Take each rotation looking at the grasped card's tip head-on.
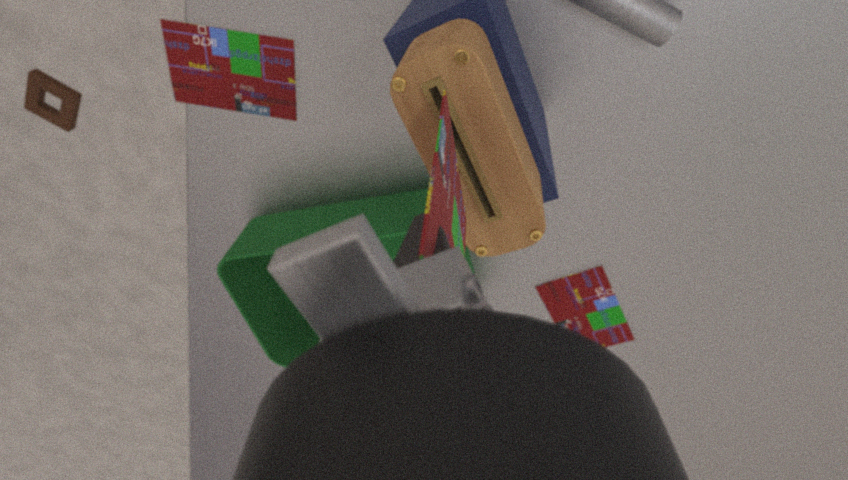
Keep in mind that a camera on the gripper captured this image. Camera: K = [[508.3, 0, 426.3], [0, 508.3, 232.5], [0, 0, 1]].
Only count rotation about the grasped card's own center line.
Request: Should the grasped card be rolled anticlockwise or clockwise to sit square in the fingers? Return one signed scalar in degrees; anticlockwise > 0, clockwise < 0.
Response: -16
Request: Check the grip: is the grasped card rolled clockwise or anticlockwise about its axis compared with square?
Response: anticlockwise
